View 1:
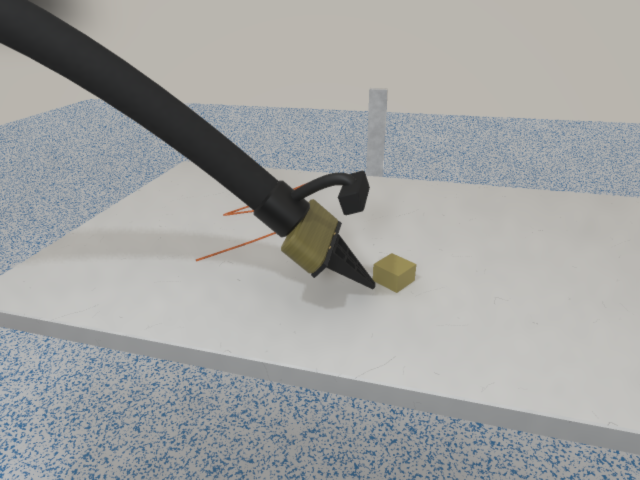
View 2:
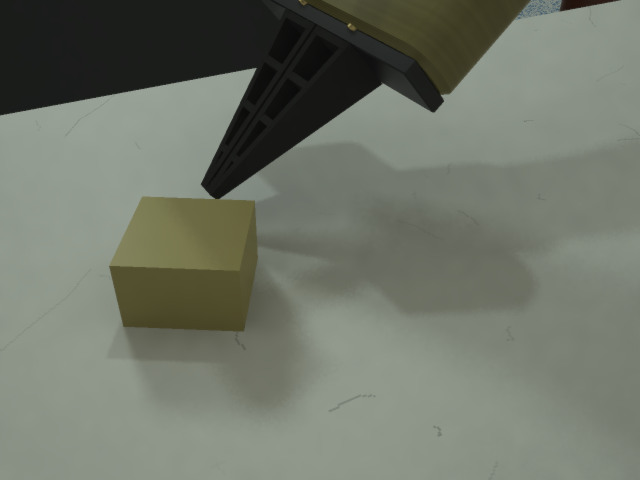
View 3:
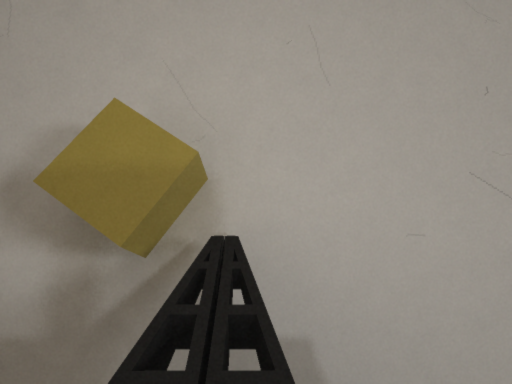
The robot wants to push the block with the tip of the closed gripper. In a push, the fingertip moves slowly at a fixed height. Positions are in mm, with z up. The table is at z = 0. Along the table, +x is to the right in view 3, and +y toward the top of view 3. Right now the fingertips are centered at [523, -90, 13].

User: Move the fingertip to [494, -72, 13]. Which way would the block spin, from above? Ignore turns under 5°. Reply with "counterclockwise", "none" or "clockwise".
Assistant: none
